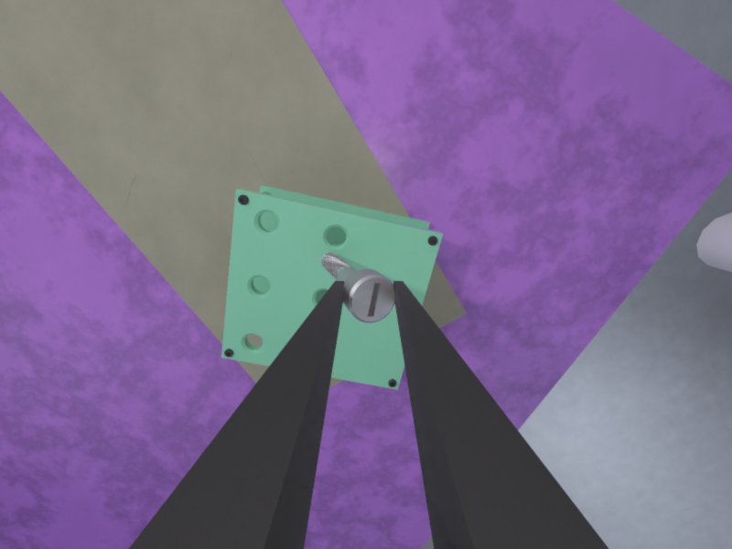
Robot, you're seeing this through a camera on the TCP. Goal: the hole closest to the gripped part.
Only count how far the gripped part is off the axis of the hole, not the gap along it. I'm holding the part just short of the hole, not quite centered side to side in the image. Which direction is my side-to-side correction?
Rightward.

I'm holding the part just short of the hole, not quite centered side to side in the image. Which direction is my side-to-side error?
Leftward.

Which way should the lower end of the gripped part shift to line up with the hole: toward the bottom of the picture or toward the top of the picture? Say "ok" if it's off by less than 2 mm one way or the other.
Up

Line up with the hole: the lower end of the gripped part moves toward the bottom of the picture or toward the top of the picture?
Up

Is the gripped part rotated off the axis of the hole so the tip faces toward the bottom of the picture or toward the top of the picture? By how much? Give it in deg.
2 deg down

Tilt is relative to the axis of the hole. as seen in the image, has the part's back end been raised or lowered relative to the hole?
it's been raised.

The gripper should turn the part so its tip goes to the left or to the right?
So the tip goes to the right.

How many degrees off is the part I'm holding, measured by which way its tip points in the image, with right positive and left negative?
-21°

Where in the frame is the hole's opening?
(335, 237)

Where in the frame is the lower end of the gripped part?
(329, 260)

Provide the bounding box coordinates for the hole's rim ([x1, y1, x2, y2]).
[325, 227, 346, 247]

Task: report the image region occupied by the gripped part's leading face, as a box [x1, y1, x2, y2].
[321, 252, 338, 269]

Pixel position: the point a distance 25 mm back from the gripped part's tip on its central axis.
(340, 270)

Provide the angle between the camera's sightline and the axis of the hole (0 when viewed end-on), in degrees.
13

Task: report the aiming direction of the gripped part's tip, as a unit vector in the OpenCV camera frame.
[-0.35, -0.25, 0.90]

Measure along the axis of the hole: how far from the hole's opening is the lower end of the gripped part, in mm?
Hard to tell from nearly end-on: roughly 0 to 17 mm. A look from the side would help.

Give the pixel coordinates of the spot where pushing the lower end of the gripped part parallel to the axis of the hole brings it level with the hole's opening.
(330, 259)
